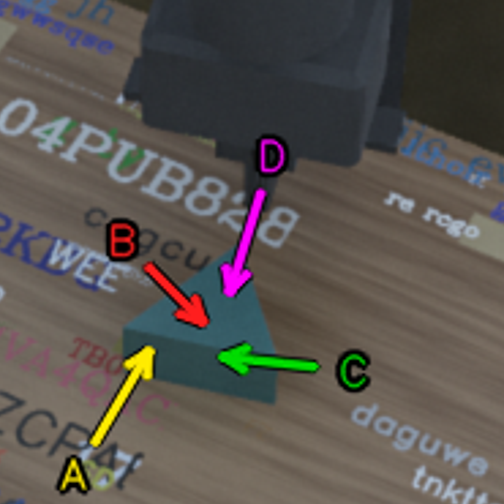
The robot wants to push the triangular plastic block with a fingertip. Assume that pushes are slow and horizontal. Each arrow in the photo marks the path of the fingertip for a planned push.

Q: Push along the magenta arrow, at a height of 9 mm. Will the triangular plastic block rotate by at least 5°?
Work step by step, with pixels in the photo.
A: The push goes from (260, 193) to (229, 291).
In the photo, it goes mostly down.
The center of mass is at (213, 332). Projected to the push's height, it's at (212, 341).
The push's line passes through the center of mass.
Pushing down, through the center of mass, slides it with almost no turn.
Answer: No.
